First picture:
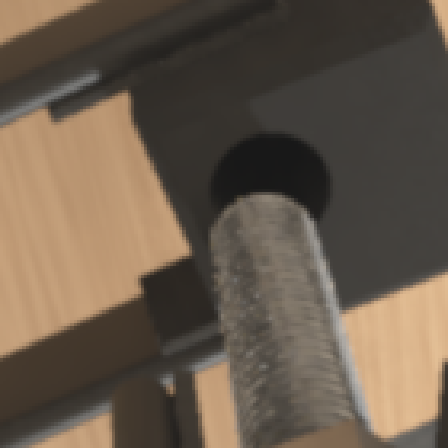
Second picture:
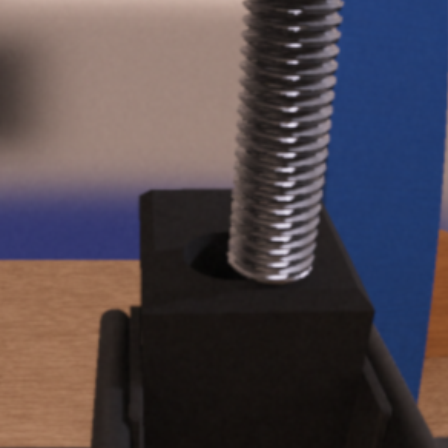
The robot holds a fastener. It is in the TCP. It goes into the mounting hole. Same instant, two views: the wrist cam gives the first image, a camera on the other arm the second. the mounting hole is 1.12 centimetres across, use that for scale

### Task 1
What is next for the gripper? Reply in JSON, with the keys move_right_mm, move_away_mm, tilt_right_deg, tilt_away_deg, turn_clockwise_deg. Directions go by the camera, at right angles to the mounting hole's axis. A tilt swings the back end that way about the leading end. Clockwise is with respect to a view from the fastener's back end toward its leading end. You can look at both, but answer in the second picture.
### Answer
{"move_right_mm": -4.7, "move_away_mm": 1.6, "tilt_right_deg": -1, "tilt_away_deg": 1, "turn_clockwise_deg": 0}
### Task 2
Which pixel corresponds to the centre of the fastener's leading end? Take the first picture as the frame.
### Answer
(263, 241)
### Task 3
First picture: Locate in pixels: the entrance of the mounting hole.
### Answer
(270, 189)
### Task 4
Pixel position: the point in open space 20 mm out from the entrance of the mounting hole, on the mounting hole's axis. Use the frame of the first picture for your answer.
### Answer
(299, 283)
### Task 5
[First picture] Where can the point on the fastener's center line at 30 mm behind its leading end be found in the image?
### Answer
(299, 408)
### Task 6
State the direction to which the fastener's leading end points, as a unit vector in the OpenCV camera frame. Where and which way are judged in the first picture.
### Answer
[0.00, -0.52, 0.86]
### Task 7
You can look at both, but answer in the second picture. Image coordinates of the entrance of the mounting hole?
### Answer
(230, 254)
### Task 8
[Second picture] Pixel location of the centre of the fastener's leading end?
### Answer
(270, 262)
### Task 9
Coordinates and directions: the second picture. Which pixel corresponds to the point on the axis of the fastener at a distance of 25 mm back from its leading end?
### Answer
(289, 47)
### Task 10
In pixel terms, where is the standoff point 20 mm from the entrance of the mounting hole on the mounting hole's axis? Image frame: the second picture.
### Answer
(238, 89)
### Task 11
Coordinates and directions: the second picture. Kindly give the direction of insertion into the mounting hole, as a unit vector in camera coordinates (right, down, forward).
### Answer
[0.02, 0.81, 0.58]
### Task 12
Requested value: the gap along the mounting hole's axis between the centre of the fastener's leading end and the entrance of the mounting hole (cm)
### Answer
0.0 cm
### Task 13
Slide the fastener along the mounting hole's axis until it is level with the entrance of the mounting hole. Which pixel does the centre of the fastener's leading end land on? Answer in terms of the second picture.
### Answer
(269, 265)
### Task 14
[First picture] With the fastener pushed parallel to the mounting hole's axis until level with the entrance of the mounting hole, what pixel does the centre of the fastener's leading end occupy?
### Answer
(262, 239)
